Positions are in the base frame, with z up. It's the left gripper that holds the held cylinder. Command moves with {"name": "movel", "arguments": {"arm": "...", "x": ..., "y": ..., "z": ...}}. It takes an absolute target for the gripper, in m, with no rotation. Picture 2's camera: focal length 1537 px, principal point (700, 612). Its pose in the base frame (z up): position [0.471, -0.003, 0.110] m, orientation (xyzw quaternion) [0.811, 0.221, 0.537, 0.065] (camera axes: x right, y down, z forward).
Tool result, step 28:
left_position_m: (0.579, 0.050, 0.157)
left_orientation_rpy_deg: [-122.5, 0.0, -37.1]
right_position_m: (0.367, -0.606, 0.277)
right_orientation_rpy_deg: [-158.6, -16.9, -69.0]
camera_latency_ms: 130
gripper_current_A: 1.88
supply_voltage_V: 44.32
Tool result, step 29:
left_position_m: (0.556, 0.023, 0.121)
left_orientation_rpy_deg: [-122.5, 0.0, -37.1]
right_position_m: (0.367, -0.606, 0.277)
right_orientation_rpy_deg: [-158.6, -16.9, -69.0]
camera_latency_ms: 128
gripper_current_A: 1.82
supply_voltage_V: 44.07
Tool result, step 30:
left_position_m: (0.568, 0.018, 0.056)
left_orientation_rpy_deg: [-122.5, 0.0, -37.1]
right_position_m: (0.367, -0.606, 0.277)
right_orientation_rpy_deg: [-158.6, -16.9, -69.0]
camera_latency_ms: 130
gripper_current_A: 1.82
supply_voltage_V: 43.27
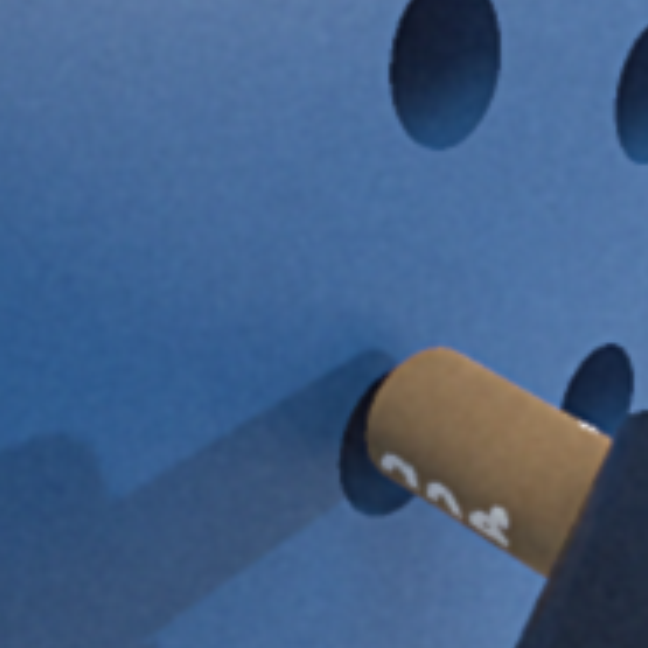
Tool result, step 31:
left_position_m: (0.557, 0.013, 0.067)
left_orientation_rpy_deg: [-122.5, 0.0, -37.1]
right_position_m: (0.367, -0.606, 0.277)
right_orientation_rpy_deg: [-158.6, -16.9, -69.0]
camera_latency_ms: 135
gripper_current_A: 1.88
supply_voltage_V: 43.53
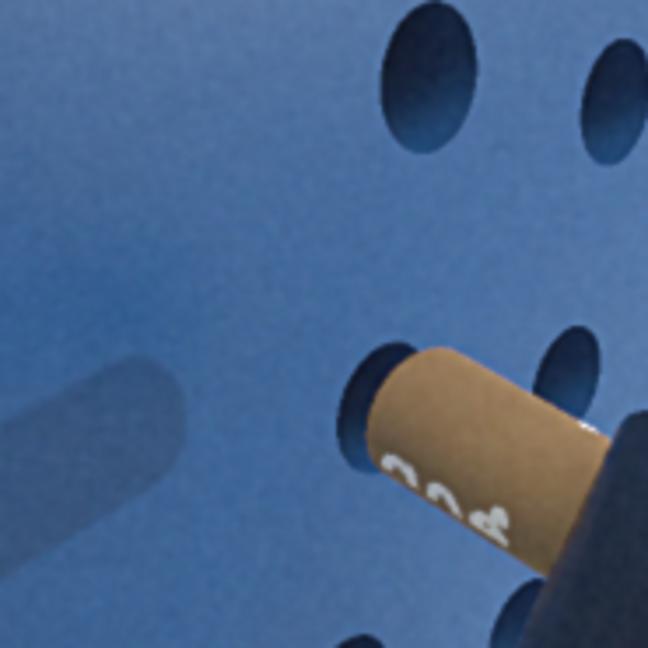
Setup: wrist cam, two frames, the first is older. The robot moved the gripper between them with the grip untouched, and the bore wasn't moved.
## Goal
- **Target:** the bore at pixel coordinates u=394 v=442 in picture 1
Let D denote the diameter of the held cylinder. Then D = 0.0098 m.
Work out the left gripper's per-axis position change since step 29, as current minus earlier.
(0.001, -0.010, -0.054)

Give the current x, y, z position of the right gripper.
(0.367, -0.606, 0.277)

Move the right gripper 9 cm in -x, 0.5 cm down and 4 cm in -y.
{"name": "movel", "arguments": {"arm": "right", "x": 0.277, "y": -0.646, "z": 0.272}}
